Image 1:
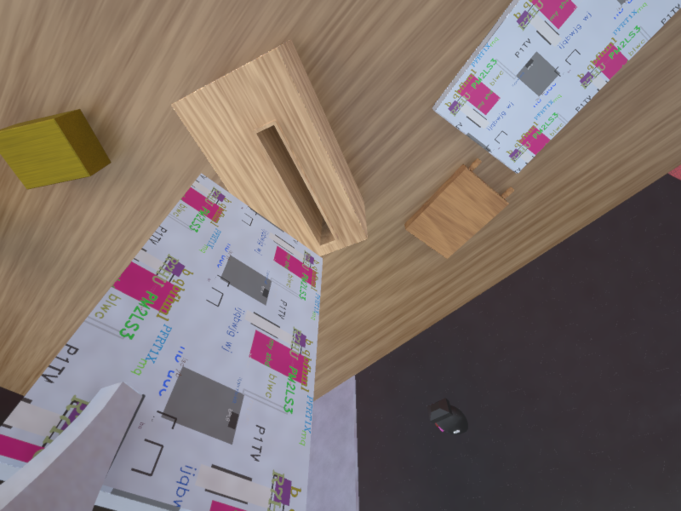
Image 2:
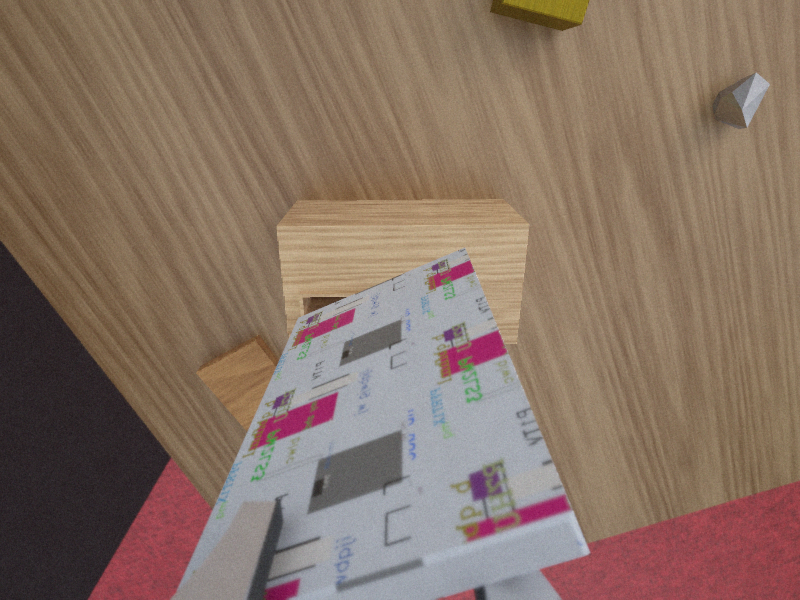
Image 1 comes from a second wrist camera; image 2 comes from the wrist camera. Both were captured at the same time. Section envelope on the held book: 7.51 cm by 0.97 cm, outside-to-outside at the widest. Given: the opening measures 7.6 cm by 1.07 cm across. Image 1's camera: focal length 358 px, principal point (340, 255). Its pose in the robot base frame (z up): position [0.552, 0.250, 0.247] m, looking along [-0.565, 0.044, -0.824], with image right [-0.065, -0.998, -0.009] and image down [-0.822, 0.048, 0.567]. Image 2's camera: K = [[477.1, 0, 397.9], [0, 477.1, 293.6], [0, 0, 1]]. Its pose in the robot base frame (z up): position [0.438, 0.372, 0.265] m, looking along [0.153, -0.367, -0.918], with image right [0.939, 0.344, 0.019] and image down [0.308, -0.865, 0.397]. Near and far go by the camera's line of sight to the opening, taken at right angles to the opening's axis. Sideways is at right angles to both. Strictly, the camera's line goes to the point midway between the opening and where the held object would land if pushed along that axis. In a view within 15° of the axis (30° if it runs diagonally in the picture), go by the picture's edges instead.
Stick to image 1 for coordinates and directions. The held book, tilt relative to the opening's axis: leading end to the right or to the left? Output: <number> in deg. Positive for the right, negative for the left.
-1
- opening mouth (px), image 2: (383, 306)
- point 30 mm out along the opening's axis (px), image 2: (382, 336)
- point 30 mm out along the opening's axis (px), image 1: (293, 216)
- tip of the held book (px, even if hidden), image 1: (261, 224)

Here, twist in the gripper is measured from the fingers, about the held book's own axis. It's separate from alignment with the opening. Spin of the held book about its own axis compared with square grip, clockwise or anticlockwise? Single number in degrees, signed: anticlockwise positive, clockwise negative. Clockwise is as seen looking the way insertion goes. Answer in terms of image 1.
+24
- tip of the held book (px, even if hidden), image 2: (384, 293)
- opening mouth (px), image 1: (299, 191)
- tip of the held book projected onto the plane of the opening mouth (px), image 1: (270, 201)
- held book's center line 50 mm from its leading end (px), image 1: (239, 287)
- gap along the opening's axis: 27 mm

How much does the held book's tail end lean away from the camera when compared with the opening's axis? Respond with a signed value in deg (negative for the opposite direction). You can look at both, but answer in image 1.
+1

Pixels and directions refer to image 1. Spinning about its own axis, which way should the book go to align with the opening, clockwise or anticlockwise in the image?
It should go clockwise.

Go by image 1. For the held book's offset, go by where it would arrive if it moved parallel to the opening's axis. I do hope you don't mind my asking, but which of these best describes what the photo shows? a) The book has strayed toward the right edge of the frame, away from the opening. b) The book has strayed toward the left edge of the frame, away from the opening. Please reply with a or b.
b

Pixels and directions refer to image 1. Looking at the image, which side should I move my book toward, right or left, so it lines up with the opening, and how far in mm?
Right, 14 mm

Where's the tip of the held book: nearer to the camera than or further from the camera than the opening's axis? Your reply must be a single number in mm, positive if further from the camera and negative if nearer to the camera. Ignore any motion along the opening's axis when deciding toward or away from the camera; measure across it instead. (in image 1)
+12

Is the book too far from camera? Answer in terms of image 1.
Yes
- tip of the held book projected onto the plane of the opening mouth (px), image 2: (384, 270)

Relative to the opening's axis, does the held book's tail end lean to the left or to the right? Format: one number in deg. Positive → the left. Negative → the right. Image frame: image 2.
+1

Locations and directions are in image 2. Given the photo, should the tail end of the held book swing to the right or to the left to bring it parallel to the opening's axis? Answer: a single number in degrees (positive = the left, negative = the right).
-1
